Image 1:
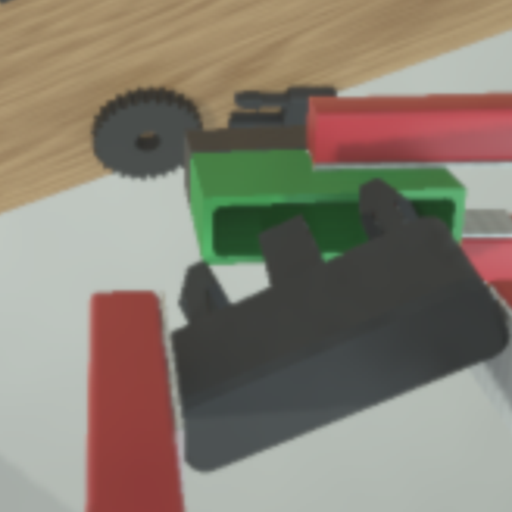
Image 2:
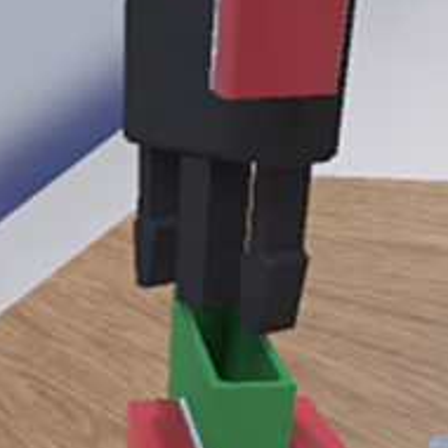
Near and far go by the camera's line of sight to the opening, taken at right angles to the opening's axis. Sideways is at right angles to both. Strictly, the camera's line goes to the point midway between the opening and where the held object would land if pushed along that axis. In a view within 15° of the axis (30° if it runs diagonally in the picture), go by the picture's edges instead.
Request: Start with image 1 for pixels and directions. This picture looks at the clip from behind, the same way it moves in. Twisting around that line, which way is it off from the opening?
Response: Counterclockwise.
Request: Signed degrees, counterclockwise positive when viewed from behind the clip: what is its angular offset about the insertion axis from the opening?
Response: +26.8
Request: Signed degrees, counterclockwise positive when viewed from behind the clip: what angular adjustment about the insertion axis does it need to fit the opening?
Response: -26.8
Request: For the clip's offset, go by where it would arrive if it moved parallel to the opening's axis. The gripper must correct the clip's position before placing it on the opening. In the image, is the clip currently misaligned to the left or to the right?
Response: To the left
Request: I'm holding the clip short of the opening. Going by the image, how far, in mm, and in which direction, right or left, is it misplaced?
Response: 7 mm, left
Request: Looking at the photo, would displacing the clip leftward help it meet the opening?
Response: No
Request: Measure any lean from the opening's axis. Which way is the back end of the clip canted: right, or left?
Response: It's canted left.
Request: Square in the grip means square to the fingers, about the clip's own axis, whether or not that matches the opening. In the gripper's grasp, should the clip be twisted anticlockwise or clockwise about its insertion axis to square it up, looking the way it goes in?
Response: Clockwise
